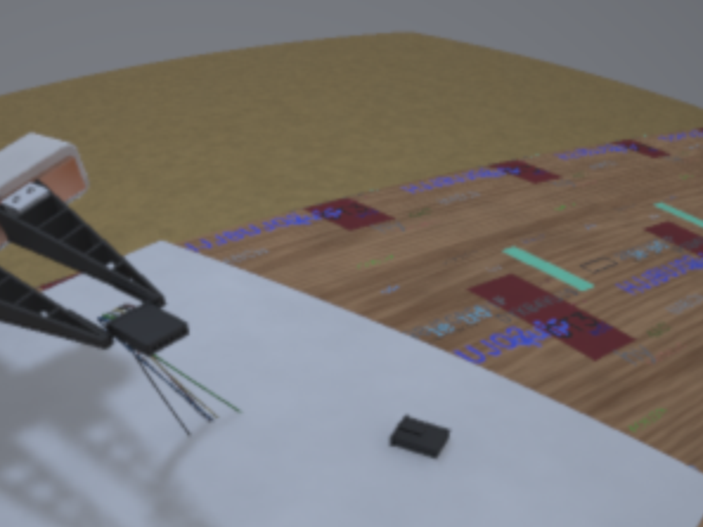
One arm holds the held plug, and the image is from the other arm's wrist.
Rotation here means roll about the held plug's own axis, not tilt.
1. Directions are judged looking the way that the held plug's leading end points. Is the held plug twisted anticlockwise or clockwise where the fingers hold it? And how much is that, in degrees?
10.8° anticlockwise
